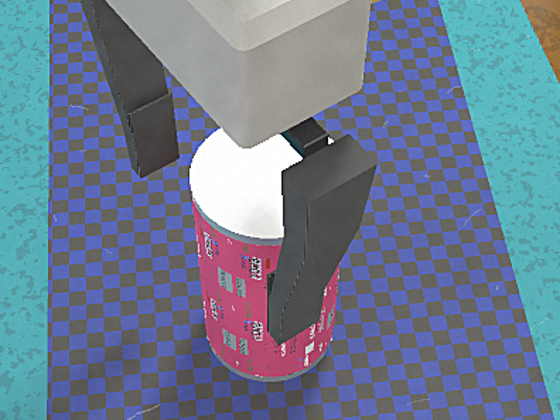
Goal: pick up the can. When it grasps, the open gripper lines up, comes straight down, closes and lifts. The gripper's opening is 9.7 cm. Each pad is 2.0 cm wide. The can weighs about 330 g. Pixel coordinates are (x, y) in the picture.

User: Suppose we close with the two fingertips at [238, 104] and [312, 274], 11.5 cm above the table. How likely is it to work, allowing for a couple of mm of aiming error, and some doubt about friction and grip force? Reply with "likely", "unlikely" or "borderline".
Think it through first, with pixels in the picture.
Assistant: Way in: clear.
The fingers overlap it by 0.7 cm from their tips.
Width at the pads: 6.5 cm
Once gripped, the pads press on it head-on.
Weight: about 330 g
Center of mass: [269, 258], 0.2 cm horizontally from the middle of where it's gripped
The pads can hold that.
Answer: likely
